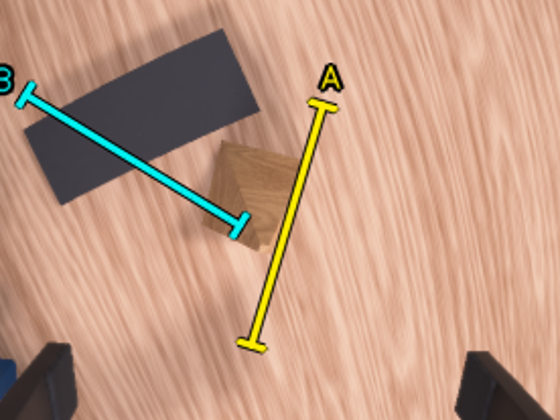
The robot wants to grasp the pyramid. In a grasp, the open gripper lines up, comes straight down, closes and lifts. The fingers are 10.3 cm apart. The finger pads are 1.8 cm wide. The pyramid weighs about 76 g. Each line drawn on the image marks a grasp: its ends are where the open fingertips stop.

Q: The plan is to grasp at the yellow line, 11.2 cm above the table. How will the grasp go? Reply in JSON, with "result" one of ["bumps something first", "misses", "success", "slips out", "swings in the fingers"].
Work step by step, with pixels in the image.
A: Open fingertips: [251, 345] and [323, 105]
Way in: clear.
The fingers overlap it by 1.7 cm from their tips.
Width at the pads: 0.9 cm
Once gripped, the pads press on it about 10° from head-on.
Weight: about 76 g
Center of mass: [256, 203], 0.2 cm horizontally from the middle of where it's gripped
The pads can hold that.
Answer: {"result": "success"}
